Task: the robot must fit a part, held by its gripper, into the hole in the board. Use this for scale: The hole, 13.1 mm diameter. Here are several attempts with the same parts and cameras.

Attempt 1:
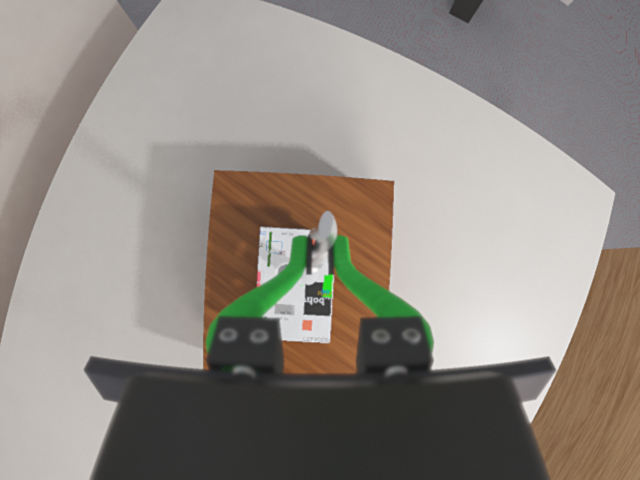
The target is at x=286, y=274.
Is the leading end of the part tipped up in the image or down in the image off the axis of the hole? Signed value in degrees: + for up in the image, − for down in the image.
-11

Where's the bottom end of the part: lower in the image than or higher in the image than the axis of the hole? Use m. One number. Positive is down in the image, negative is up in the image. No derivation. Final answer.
0.001

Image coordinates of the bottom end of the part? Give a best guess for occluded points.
x=308, y=276

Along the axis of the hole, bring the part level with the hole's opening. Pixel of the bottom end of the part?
x=308, y=276

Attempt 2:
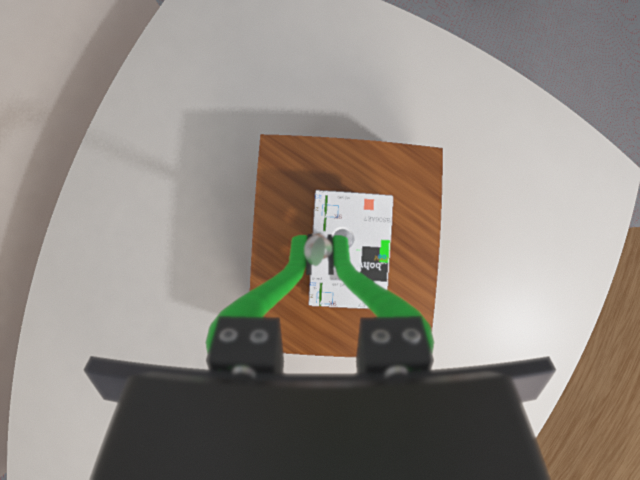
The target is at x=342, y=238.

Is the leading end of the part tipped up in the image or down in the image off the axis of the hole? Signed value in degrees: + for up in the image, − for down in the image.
2

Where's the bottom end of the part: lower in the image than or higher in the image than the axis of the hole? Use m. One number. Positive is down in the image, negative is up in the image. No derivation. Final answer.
0.000

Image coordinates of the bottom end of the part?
x=318, y=238

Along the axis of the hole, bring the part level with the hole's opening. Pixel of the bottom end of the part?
x=318, y=238

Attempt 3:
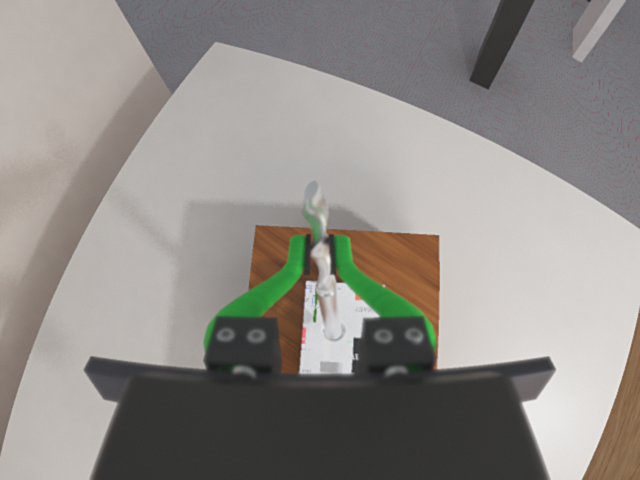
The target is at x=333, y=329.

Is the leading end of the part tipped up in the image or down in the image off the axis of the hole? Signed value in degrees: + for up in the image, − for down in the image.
-25

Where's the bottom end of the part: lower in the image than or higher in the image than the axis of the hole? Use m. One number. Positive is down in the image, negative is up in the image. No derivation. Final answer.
0.002

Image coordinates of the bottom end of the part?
x=333, y=332

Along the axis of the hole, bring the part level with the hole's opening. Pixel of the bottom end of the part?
x=333, y=332

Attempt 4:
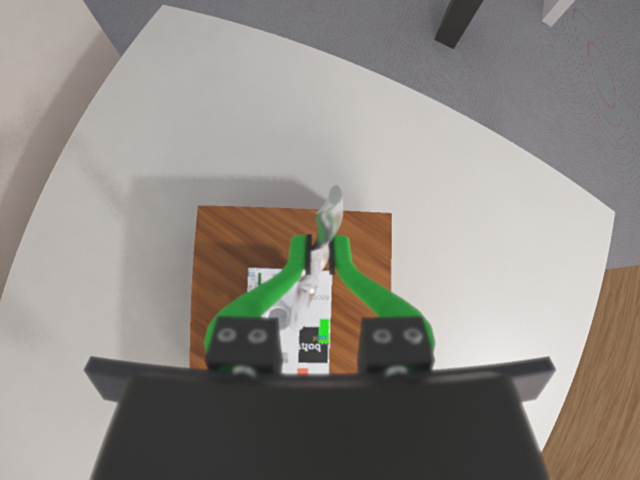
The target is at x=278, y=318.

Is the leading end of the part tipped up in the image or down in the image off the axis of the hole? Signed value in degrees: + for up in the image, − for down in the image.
-28

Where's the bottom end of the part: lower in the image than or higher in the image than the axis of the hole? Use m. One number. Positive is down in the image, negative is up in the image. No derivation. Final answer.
0.003

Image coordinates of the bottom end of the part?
x=295, y=323

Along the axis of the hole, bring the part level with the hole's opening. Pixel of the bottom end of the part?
x=295, y=323

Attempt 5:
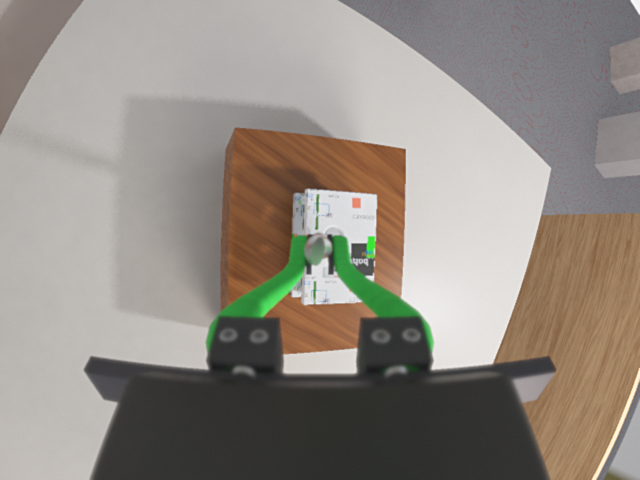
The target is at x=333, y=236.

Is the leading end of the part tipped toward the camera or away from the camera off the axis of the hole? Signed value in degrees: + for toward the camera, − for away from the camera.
-20

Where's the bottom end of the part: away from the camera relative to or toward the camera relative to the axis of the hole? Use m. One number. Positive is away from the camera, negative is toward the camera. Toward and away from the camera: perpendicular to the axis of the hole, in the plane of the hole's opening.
-0.012

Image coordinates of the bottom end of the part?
x=318, y=238

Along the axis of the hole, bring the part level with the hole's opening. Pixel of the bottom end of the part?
x=316, y=238

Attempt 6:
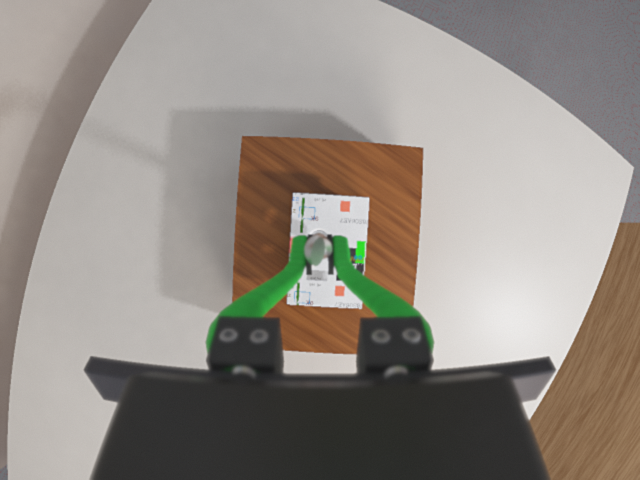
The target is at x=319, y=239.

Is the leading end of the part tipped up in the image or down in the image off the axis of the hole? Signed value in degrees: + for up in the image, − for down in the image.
0

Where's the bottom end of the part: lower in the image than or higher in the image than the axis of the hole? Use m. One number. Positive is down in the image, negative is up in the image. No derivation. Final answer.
-0.001

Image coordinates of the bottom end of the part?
x=318, y=238

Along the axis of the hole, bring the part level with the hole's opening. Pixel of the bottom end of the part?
x=318, y=238

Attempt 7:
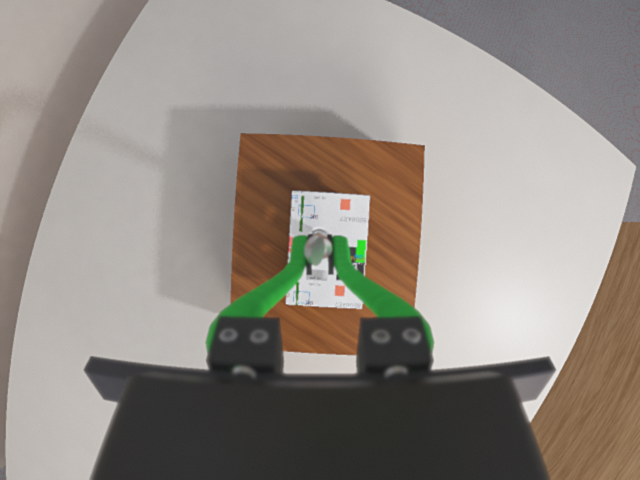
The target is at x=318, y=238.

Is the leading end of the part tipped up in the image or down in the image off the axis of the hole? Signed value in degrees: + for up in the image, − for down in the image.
0

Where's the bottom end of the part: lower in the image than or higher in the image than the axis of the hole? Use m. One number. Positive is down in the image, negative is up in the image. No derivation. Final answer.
0.000

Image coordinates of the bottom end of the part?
x=318, y=238

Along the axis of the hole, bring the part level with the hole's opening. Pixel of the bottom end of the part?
x=318, y=238

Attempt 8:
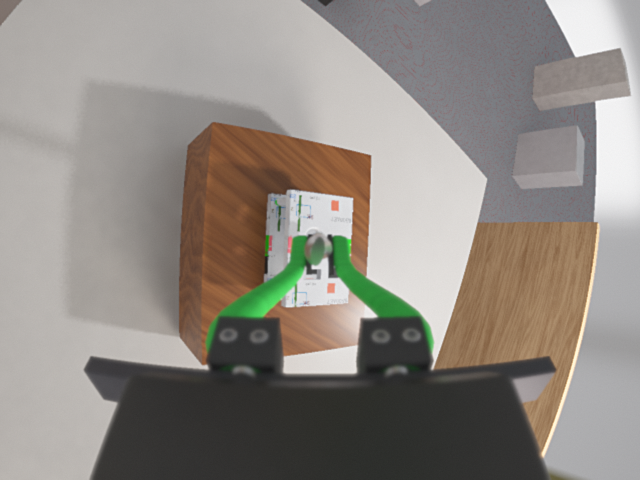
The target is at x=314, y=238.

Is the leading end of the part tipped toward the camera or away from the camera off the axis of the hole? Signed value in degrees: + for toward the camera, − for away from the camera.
-34

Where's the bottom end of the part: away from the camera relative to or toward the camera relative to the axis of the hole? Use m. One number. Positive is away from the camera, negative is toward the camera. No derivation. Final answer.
-0.002

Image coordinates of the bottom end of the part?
x=318, y=238

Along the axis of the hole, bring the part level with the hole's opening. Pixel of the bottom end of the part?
x=312, y=238
